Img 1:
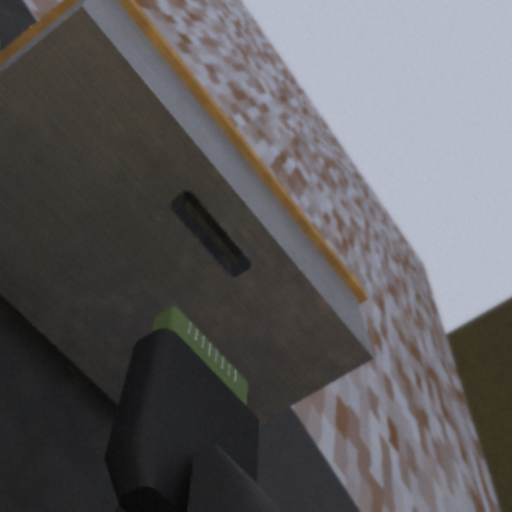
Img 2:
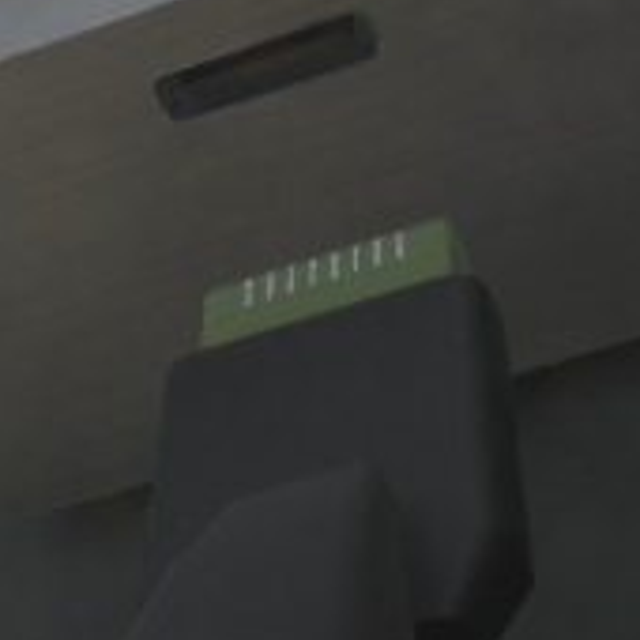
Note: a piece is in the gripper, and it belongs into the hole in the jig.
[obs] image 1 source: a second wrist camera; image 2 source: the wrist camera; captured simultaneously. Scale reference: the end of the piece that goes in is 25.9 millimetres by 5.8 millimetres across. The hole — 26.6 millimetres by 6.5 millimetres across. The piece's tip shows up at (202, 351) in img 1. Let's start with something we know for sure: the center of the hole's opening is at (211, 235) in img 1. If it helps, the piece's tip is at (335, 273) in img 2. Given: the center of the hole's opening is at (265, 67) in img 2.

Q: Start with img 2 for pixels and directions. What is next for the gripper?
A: Tilt the piece's tail end 3° left and 5° toward the camera, pivoting on its leading end. Shift the piece 9.8 mm left and 3.2 mm toward the camera. Then guide it straight in.
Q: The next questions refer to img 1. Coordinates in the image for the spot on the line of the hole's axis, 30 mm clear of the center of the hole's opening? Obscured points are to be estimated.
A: (210, 304)
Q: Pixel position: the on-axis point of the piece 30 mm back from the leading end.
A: (186, 466)
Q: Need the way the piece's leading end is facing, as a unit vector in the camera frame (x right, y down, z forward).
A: [0.07, -0.48, 0.87]
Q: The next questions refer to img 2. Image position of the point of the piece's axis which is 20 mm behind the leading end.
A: (333, 434)
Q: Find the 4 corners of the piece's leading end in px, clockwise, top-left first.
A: (201, 291), (449, 213), (469, 255), (225, 331)
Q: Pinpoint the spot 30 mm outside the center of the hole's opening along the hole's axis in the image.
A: (239, 223)
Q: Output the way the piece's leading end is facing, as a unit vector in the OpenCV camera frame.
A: [-0.04, -0.51, 0.86]
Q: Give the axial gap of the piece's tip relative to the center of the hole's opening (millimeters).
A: 32.1 mm
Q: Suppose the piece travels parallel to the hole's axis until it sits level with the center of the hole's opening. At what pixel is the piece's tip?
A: (347, 100)
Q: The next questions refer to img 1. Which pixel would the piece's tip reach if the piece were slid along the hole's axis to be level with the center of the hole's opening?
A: (205, 271)
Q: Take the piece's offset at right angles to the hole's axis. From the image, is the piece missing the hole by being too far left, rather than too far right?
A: Yes
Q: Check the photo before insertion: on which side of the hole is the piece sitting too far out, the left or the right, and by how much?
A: The left, 1.3 mm
